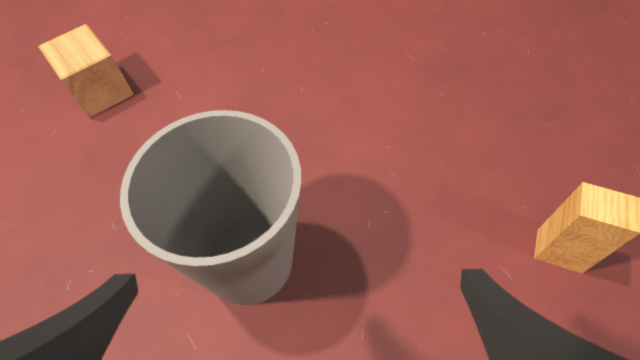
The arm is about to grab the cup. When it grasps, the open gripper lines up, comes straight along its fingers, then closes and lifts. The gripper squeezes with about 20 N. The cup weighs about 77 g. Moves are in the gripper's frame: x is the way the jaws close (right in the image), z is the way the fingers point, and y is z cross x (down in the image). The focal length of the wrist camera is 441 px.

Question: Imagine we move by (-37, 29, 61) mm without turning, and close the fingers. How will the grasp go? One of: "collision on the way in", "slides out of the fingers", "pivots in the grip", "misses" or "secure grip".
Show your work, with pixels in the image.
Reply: Open fingertips: (119, 267) and (336, 264)
Their height above the table: 78 mm
Way in: clear.
The fingers overlap it by 12 mm from their tips.
They meet a corner or a slope.
That's too steep for friction to hold.
Answer: slides out of the fingers
